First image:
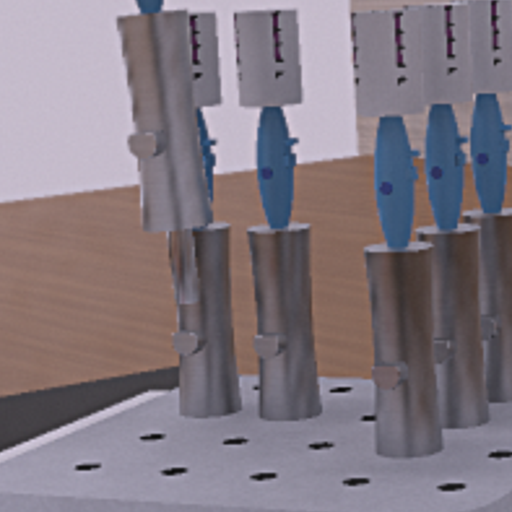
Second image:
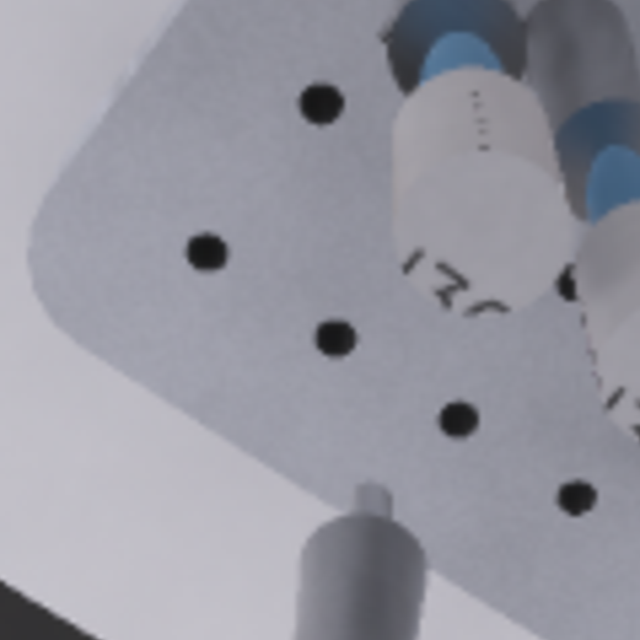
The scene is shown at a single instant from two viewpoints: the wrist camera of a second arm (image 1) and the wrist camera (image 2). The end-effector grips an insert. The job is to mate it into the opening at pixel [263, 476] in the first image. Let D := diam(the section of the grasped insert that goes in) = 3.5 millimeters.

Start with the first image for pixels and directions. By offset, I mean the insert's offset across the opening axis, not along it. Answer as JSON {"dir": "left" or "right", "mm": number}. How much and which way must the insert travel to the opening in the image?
{"dir": "right", "mm": 9}
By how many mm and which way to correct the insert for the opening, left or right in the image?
9 mm right
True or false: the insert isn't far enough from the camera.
False
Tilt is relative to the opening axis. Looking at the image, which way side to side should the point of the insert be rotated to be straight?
Left
